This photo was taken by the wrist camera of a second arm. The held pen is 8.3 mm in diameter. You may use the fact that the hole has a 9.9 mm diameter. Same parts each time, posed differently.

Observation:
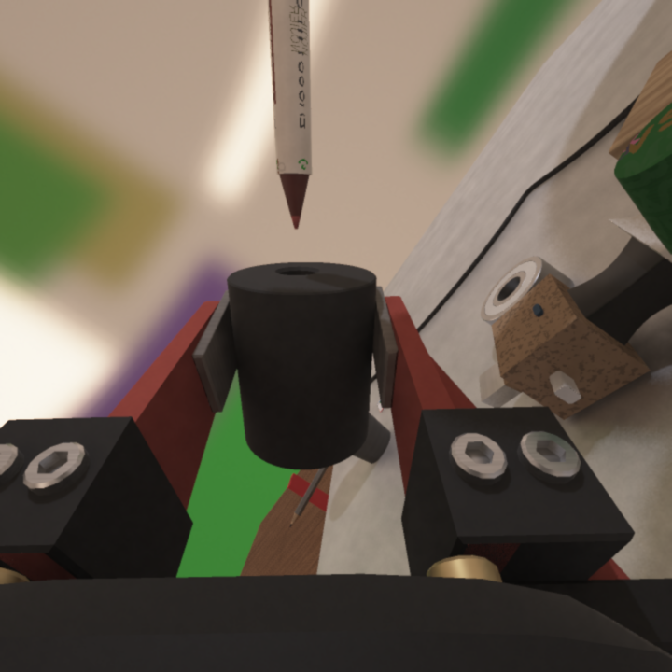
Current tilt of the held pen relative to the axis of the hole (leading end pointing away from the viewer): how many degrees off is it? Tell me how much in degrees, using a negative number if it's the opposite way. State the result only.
0.0

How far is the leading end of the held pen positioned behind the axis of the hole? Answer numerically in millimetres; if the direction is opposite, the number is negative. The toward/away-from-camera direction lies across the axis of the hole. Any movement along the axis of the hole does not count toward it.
0.0

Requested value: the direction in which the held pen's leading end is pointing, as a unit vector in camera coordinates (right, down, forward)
[-0.01, 0.92, 0.38]

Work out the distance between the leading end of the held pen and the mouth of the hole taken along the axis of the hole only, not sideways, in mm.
10.3

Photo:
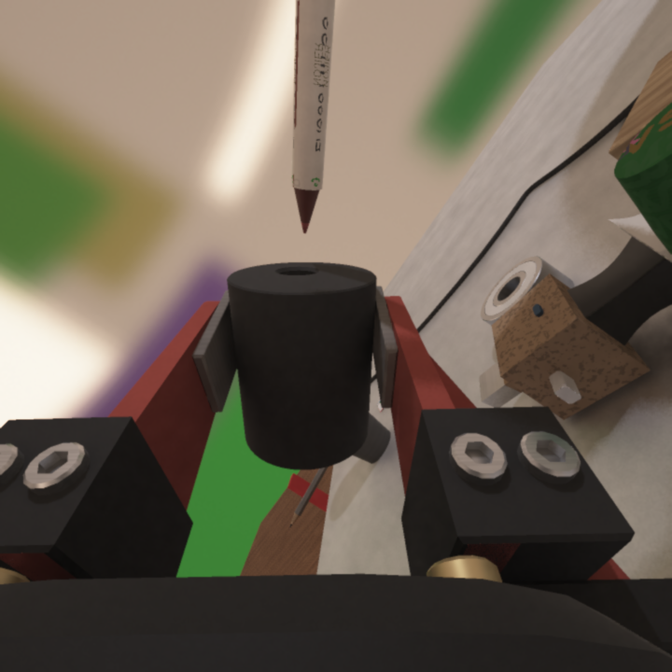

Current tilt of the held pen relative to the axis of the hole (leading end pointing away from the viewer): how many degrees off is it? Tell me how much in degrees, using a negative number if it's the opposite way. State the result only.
10.6

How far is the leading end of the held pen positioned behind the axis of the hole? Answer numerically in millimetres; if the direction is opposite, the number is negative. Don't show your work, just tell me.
12.7

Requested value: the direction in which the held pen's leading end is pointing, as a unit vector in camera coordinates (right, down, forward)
[-0.09, 0.84, 0.54]

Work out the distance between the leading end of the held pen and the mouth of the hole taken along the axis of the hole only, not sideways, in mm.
8.2

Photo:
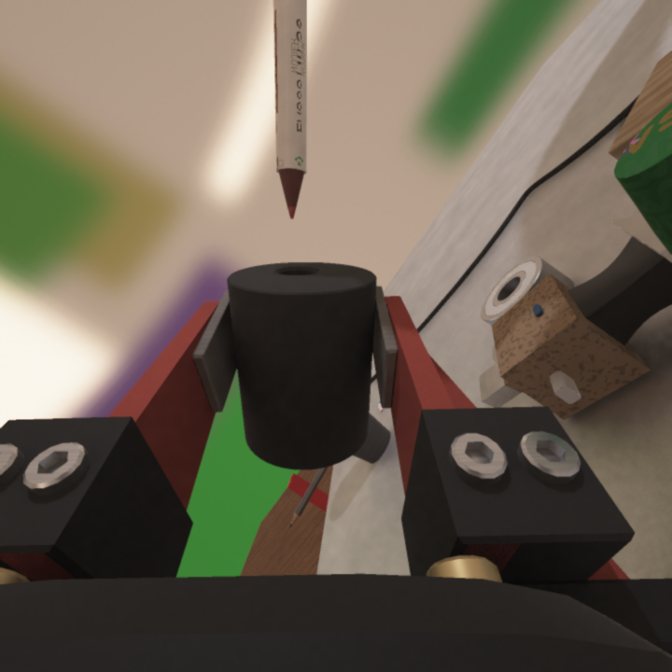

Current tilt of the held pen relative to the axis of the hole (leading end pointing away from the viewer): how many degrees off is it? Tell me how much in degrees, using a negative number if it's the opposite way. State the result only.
-8.5

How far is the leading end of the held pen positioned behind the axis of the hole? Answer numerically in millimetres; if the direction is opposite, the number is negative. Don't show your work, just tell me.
13.2

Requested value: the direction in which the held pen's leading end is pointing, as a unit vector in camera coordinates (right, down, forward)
[-0.02, 0.97, 0.24]

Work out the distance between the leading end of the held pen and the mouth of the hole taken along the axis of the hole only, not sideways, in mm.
12.0

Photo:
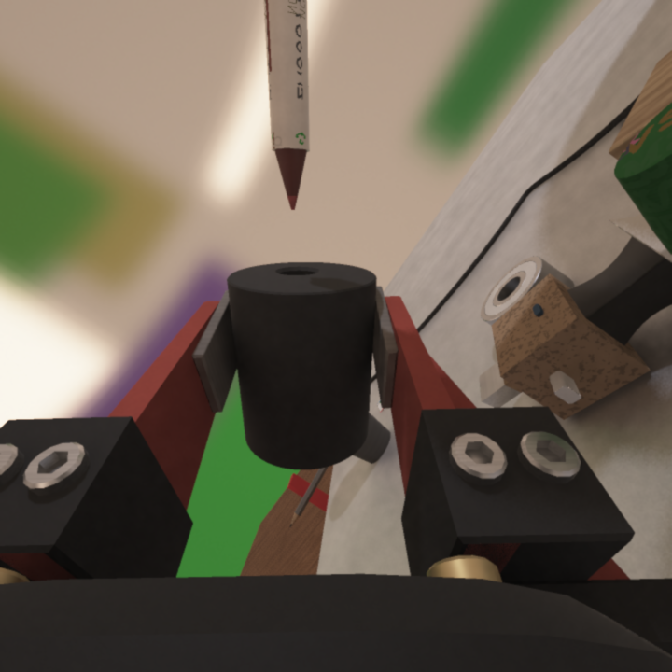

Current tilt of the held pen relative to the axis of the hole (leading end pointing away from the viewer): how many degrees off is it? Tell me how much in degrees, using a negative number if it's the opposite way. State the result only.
0.4

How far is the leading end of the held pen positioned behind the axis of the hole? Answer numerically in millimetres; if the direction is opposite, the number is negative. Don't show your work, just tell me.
-3.4

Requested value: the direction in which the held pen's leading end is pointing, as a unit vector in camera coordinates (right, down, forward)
[-0.01, 0.92, 0.39]

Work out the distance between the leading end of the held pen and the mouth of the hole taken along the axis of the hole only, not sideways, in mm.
14.8

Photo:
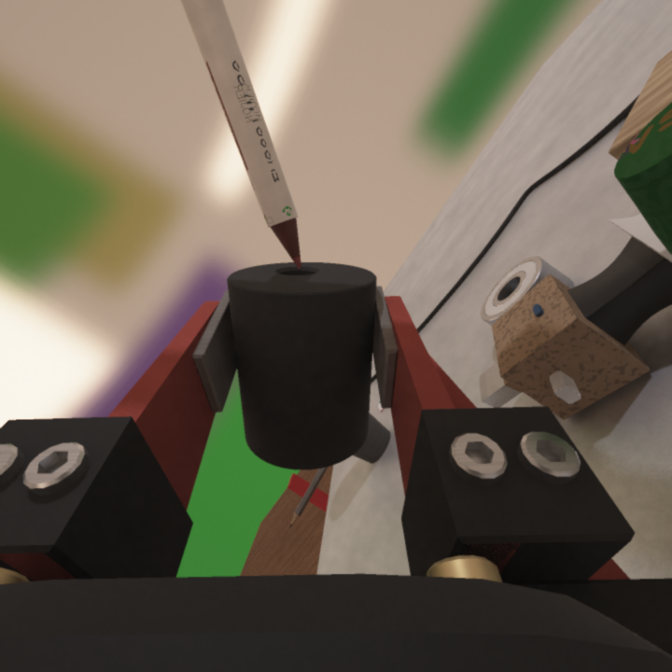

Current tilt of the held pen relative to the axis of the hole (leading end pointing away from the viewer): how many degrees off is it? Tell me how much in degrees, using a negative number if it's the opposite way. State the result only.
-4.0

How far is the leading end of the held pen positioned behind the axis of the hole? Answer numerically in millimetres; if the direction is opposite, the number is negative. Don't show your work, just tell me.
2.1

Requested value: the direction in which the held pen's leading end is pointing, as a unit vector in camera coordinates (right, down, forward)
[0.32, 0.89, 0.33]

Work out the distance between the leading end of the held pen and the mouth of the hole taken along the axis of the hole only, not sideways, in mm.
0.3

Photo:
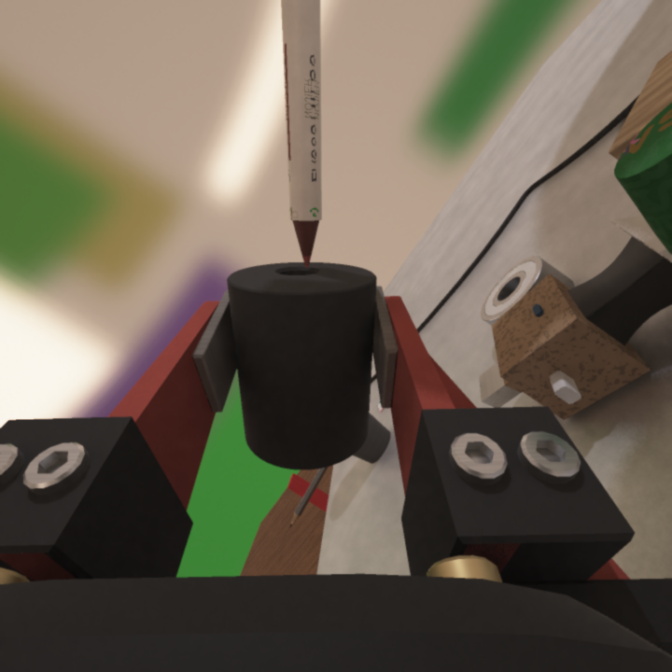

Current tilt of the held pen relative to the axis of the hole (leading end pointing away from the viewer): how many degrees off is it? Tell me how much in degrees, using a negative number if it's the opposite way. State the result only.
0.0

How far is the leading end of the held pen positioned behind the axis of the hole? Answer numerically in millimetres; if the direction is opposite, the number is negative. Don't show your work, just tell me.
4.3

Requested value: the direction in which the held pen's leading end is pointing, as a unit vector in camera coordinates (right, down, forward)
[-0.01, 0.92, 0.38]

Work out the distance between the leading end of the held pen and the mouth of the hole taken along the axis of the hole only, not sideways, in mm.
0.1

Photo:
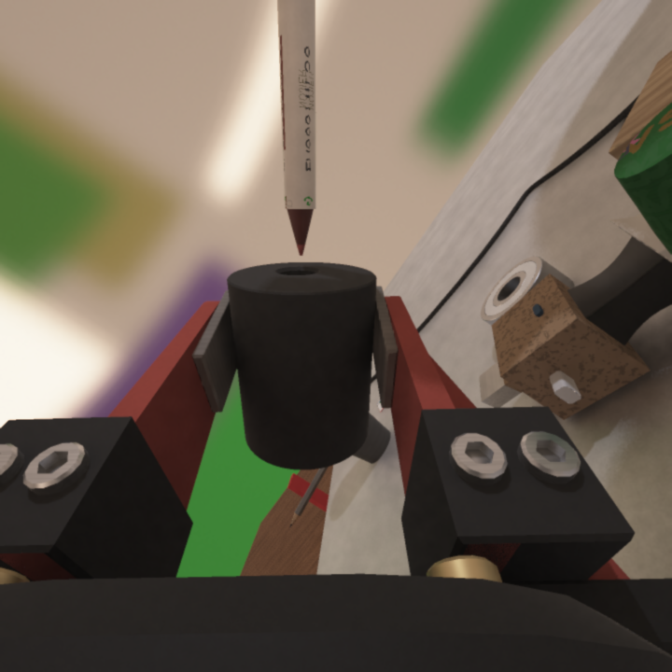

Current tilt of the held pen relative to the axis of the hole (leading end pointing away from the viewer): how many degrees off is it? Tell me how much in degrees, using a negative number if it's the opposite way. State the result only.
0.2

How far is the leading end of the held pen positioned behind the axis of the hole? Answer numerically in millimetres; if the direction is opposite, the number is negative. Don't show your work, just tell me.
7.8

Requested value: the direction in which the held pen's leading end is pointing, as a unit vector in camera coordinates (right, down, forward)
[-0.02, 0.92, 0.38]

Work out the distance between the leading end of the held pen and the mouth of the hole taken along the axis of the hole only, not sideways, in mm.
2.7

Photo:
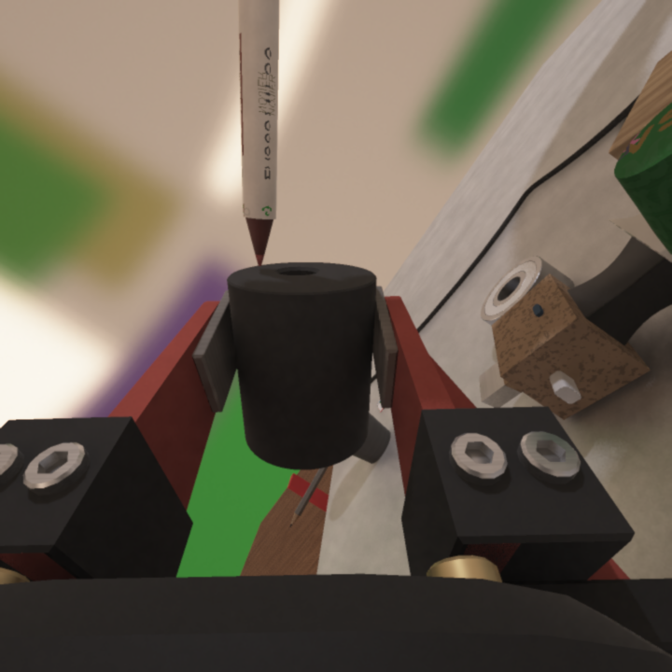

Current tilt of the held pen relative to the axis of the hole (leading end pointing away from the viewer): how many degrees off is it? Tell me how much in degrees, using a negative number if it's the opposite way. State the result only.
1.8

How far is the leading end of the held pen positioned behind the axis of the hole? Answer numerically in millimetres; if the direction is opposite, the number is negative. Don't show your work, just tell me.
4.1

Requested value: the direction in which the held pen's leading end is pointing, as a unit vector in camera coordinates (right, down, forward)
[-0.08, 0.91, 0.40]

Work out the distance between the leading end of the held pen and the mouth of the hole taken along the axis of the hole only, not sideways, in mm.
0.8
